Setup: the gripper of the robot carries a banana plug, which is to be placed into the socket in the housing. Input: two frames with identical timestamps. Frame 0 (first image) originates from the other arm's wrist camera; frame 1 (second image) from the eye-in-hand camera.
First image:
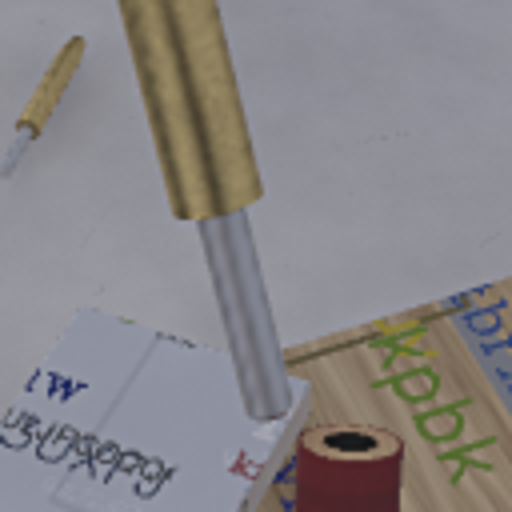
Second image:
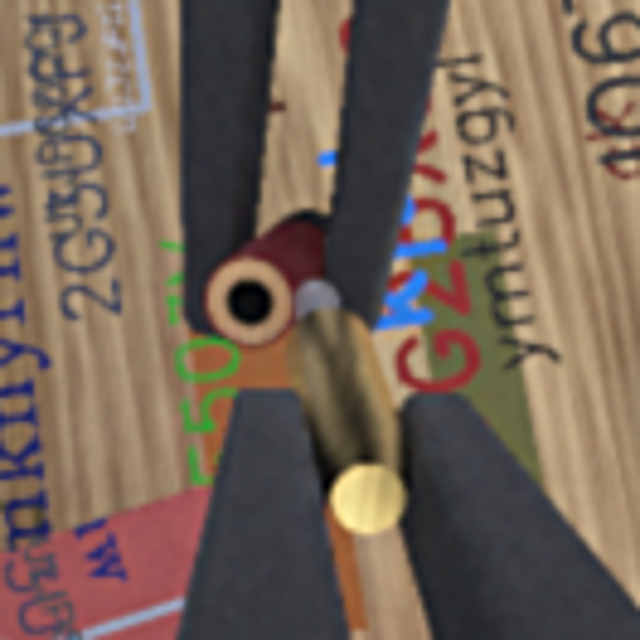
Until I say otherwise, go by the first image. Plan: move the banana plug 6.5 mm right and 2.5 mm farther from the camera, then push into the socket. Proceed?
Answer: Not yet. Tilt the banana plug's back end 16° right and 2° farther from the camera, pivoting on its tip. Then make that move, and guide it straight in.
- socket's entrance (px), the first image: (350, 442)
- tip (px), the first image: (271, 414)
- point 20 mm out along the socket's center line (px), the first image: (364, 205)
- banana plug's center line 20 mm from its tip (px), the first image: (211, 178)
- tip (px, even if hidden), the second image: (315, 300)
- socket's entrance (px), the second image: (249, 302)
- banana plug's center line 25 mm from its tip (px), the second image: (334, 372)
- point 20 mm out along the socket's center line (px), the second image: (192, 351)
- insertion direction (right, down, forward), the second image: [0.21, -0.16, 0.96]
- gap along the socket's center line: 3.0 mm
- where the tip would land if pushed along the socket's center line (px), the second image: (322, 293)
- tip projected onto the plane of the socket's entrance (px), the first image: (270, 449)
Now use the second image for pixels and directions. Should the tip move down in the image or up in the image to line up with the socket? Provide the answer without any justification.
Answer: down
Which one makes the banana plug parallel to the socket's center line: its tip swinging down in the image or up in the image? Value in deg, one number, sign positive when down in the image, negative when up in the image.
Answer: +1
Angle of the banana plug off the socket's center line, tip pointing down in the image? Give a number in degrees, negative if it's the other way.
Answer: -1
